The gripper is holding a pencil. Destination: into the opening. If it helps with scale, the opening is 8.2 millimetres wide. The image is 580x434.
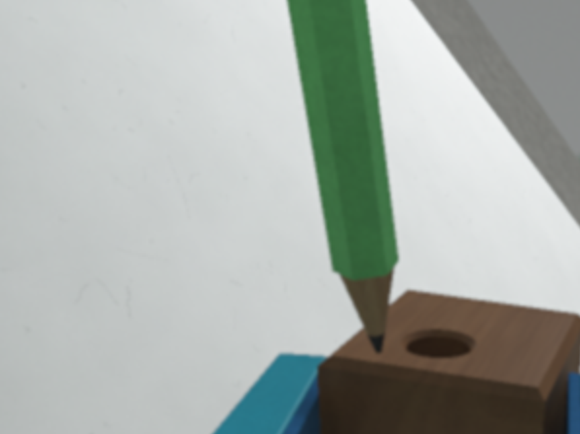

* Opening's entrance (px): [438, 343]
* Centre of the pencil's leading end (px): [378, 352]
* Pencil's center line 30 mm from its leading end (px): [341, 96]
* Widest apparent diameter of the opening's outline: 65 px
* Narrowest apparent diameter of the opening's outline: 25 px
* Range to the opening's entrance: 11.0 cm
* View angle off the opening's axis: 67 degrees
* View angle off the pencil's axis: 60 degrees
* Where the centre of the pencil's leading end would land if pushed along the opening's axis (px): [378, 362]
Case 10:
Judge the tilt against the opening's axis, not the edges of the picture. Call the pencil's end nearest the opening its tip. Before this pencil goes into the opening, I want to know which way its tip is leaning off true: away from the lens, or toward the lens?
Away from the lens
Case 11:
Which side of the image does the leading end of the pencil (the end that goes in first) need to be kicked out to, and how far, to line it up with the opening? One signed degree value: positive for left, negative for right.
7°
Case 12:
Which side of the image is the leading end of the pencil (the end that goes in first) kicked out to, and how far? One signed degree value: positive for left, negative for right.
-7°
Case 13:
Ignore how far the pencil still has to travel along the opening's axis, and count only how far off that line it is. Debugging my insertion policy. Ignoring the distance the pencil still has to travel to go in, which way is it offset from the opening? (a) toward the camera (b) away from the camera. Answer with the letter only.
a
